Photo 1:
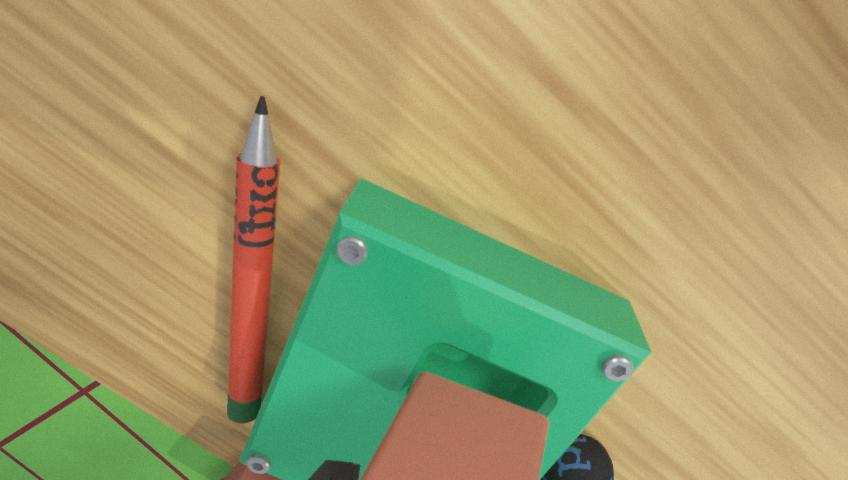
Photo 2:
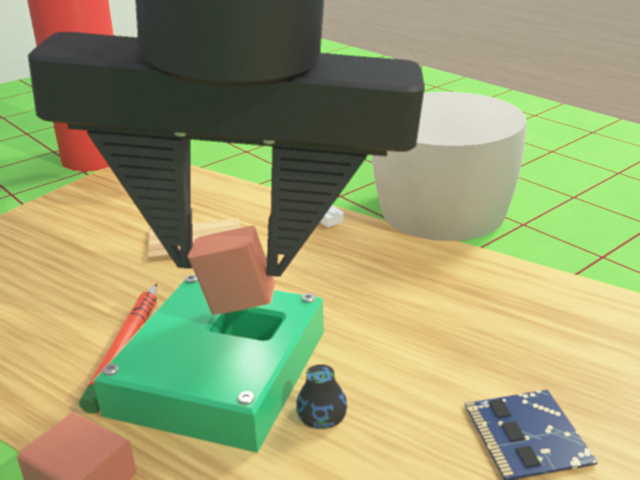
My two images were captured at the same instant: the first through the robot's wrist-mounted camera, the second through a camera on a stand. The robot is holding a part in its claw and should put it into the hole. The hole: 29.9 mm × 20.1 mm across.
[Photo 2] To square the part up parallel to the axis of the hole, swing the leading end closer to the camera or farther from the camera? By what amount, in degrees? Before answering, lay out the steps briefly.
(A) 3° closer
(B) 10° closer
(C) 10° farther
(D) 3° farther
Leading end at x=243, y=298
30 mm back along its center line: x=222, y=242
If it were straight, that would be at x=237, y=240
The difference has a component of 1.5 px farther from the camera
At about 1.11 px/mm, that's 1.5 / 1.11 = 1.4 mm
Its back end leans asin(1.4 / 30) = 3° that way, so its leading end points closer to the camera
Final answer: D
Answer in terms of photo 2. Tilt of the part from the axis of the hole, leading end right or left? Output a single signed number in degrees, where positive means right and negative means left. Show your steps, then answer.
Leading end at x=243, y=298
30 mm back along its center line: x=222, y=242
If it were straight, that would be at x=237, y=240
The difference has a component of 15.7 px left
At about 2.31 px/mm, that's 15.7 / 2.31 = 6.8 mm
Its back end leans asin(6.8 / 30) = 13° that way, so its leading end points right
Final answer: +13
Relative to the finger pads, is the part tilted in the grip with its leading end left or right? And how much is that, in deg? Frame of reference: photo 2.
19° right
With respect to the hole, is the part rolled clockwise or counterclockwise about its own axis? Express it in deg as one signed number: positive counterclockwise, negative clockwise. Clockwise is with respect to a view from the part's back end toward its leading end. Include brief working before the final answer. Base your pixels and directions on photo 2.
Across its leading end, its midline runs from x=214, y=304 to x=273, y=292
Matched to the hole, that would run from x=216, y=299 to x=271, y=297
So it's rolled about 15° counterclockwise
Final answer: +15
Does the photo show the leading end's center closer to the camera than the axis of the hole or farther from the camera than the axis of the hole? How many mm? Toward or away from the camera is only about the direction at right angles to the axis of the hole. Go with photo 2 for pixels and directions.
3.2 mm farther
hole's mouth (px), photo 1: x=475, y=400
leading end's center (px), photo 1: x=474, y=424
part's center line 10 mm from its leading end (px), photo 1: x=461, y=459
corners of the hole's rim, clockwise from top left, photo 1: x=435, y=345, x=554, y=396, x=511, y=449, x=401, y=403
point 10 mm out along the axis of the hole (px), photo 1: x=474, y=433
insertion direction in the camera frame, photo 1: [0.12, -0.46, 0.88]
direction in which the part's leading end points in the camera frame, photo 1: [0.34, -0.41, 0.85]
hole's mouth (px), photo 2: x=245, y=321
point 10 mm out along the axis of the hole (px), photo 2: x=244, y=303
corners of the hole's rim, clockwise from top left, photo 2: x=225, y=304, x=284, y=314, x=267, y=339, x=206, y=328
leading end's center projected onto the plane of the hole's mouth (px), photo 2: x=245, y=317
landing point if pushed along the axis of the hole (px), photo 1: x=475, y=389
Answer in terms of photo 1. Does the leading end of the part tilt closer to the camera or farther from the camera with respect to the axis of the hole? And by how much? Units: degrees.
2° farther
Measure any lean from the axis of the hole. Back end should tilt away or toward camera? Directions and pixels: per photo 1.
away
